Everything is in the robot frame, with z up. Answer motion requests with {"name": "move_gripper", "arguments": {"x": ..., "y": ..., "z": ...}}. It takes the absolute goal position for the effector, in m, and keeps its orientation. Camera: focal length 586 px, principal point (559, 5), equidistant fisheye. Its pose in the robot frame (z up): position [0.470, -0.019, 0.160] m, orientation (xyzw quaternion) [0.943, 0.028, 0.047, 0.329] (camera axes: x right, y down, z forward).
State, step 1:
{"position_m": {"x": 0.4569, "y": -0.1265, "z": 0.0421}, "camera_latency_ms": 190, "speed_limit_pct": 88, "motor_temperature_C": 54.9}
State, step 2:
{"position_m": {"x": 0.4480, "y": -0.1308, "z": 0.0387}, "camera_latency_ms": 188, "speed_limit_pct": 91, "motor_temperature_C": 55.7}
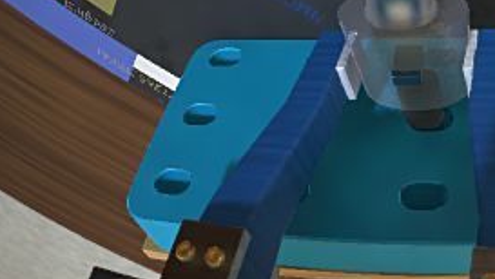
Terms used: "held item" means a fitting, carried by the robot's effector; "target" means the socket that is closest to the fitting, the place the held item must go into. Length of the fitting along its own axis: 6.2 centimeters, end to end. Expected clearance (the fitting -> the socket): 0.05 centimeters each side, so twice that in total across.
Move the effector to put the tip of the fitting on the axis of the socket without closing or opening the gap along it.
{"name": "move_gripper", "arguments": {"x": 0.4496, "y": -0.1307, "z": 0.0379}}
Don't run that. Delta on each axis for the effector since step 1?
{"x": -0.0089, "y": -0.0043, "z": -0.0034}
